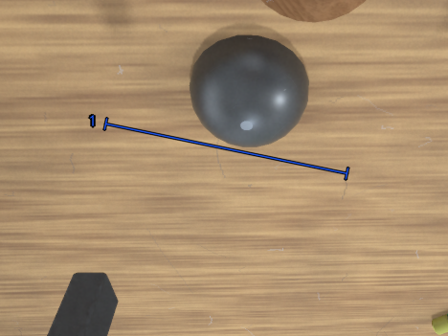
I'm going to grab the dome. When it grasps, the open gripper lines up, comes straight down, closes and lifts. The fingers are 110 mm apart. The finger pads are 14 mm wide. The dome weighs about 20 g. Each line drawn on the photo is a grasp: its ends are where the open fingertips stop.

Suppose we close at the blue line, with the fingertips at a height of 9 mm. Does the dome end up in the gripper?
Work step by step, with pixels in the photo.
Open fingertips: (105, 123) and (346, 173)
Way in: clear.
The fingers overlap it by 3 mm from their tips.
They only catch its edge, so the first finger pushes it aside.
Answer: No
